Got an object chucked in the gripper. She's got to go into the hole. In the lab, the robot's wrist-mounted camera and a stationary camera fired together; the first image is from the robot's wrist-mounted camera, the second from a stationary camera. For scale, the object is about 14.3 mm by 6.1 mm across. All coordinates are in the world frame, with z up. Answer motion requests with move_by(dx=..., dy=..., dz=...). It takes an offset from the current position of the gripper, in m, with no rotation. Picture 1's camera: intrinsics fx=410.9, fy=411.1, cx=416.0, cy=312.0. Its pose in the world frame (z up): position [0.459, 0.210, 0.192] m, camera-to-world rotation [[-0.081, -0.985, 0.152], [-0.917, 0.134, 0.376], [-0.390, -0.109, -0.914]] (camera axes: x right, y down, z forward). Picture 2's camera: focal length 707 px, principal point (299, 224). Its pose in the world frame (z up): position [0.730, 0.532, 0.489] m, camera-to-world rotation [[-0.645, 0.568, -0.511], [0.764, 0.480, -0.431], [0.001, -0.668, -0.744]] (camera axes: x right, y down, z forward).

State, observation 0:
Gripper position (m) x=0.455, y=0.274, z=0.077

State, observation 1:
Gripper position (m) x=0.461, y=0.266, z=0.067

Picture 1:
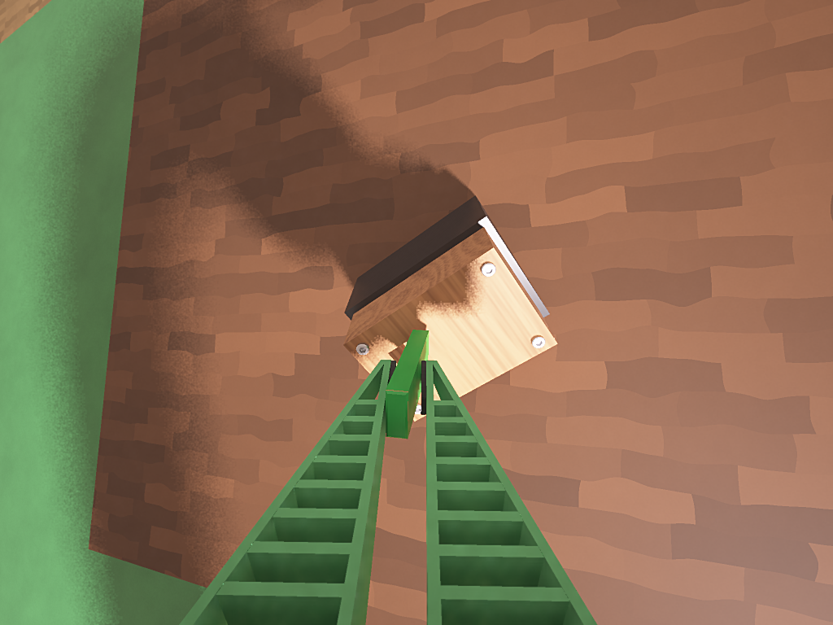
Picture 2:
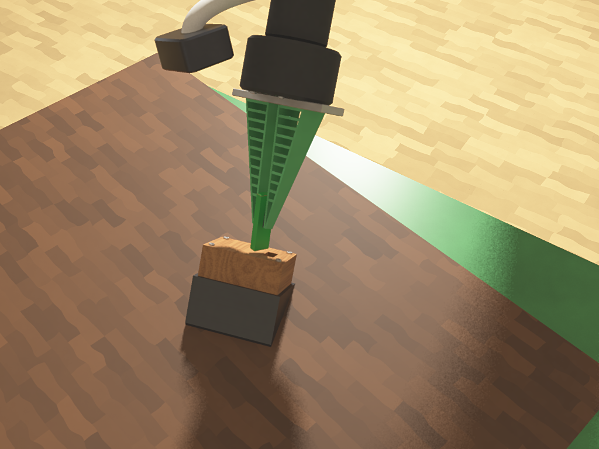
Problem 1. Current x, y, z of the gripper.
x=0.461, y=0.266, z=0.067

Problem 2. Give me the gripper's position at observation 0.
x=0.455, y=0.274, z=0.077

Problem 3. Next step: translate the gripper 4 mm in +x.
move_by(dx=0.004, dy=0.000, dz=0.000)
